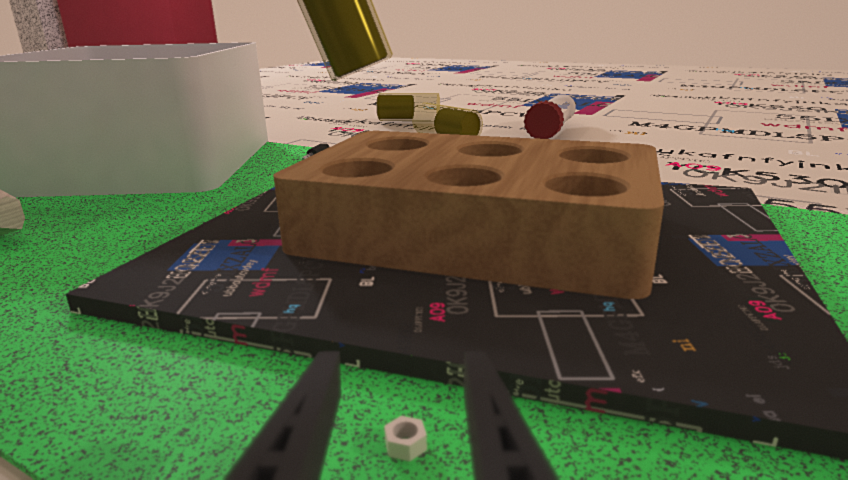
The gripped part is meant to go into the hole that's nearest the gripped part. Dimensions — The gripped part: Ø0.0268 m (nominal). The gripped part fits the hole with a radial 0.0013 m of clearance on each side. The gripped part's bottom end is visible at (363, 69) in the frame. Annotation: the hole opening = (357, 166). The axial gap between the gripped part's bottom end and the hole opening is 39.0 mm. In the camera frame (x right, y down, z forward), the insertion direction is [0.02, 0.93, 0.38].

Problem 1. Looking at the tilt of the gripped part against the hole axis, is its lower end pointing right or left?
Right
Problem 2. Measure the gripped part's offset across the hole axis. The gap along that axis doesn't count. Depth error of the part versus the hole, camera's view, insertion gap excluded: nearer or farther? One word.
farther
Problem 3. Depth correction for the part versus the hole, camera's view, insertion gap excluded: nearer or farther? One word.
nearer
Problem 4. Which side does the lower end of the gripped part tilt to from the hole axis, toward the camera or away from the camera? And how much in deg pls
6° toward
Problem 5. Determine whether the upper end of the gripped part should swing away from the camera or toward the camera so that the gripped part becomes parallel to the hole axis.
Toward
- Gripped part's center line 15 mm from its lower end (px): (347, 32)
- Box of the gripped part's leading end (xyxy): [335, 57, 390, 81]
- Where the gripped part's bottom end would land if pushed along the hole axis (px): (368, 164)
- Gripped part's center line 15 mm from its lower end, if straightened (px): (360, 29)
